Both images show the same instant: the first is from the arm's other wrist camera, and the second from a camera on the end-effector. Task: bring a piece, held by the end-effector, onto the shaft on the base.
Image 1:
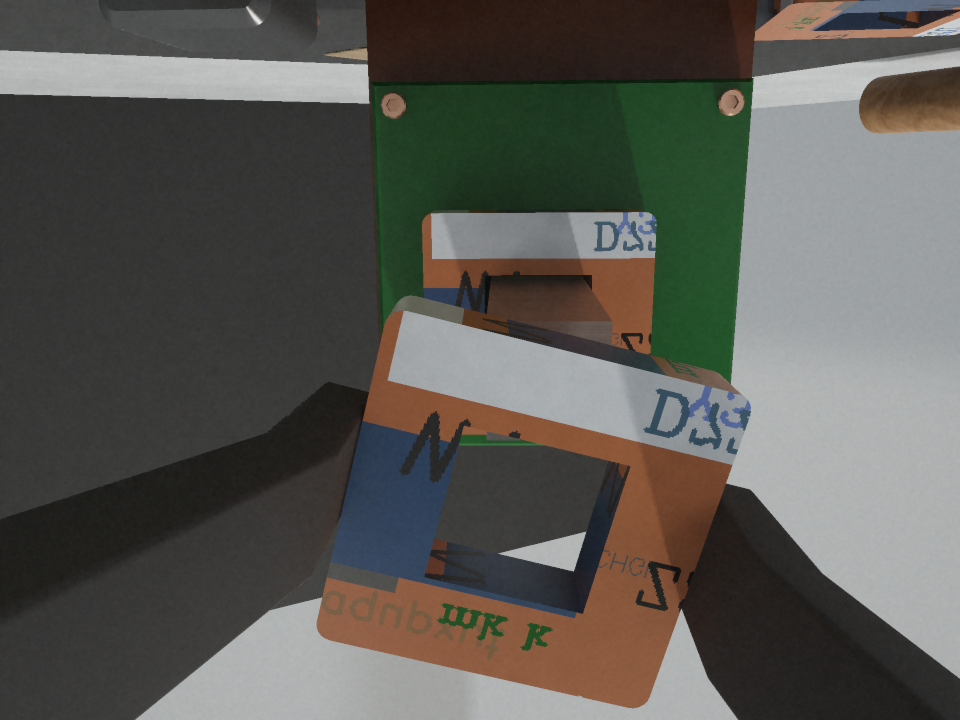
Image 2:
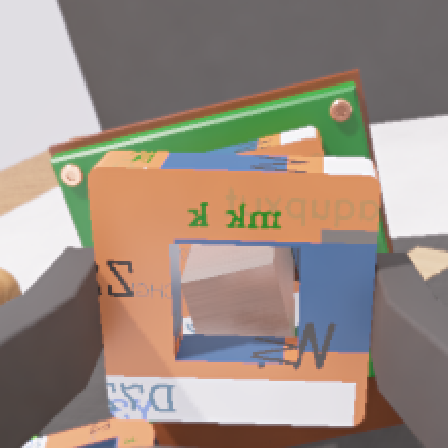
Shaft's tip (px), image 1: (548, 382)
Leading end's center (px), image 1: (521, 487)
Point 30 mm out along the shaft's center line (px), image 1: (559, 439)
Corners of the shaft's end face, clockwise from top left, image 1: (485, 321), (612, 321), (608, 440), (486, 440)
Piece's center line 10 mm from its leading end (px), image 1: (524, 514)
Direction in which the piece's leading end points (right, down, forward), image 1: [0.01, -0.25, 0.97]
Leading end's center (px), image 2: (240, 282)
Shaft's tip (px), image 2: (238, 316)
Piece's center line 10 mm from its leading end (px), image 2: (236, 300)
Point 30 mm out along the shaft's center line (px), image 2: (230, 376)
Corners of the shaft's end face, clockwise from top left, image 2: (179, 283), (273, 262), (295, 347), (206, 366)
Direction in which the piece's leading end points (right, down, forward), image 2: [0.01, -0.47, 0.88]
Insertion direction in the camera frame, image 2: [-0.02, -0.46, 0.89]
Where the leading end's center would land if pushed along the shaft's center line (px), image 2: (244, 257)
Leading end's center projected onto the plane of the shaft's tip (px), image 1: (519, 454)

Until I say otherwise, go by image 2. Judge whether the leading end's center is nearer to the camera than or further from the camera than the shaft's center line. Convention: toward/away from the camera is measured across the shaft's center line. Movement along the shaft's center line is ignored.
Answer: Nearer

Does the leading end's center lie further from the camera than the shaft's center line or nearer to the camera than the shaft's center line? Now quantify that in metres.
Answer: 0.0149 m nearer

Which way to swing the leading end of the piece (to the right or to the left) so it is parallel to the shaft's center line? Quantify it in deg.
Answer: 1° left

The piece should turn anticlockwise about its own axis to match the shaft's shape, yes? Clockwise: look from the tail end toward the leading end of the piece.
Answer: Yes

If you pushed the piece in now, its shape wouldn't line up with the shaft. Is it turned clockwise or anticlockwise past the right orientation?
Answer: It's turned clockwise past it.
